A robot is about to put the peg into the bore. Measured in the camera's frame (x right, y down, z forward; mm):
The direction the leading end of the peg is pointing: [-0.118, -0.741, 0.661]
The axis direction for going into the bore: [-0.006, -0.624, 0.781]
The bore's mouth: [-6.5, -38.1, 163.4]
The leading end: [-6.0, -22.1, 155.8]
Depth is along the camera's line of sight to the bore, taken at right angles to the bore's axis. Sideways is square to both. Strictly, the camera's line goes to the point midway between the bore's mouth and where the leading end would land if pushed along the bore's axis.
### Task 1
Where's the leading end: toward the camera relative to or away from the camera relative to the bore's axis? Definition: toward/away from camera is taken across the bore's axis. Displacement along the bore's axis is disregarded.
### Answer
Away
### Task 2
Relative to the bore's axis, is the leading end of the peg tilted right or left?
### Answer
Left
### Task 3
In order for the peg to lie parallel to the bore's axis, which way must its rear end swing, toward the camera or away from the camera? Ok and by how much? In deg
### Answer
Toward, 9.2°
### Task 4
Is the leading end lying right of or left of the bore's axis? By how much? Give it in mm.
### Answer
Right, 1.0 mm
